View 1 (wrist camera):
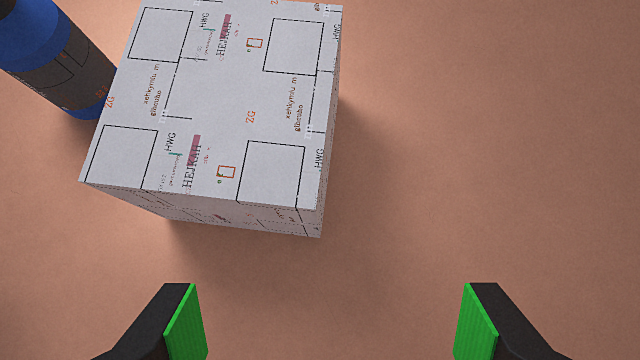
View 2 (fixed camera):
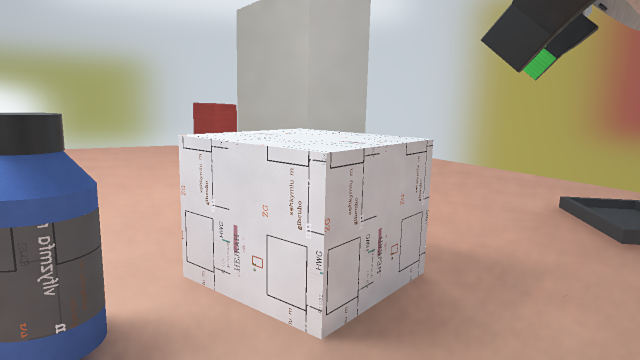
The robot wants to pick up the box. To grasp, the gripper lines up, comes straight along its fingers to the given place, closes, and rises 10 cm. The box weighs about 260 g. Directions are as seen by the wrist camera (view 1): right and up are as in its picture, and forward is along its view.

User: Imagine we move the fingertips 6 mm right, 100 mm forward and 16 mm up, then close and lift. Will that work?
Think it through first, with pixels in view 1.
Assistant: Open fingertips: (273, 218) and (395, 218)
Their height above the table: 41 mm
Way in: a finger hits the box at (267, 214).
Answer: No

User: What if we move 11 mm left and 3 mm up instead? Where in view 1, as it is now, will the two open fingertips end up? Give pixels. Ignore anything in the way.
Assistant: (162, 307) and (417, 307)

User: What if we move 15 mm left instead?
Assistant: (146, 318) and (401, 319)

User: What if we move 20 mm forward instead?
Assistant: (224, 293) and (433, 293)

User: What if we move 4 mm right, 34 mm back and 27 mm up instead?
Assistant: (155, 240) and (564, 238)

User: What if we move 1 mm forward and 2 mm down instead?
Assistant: (204, 323) and (455, 323)
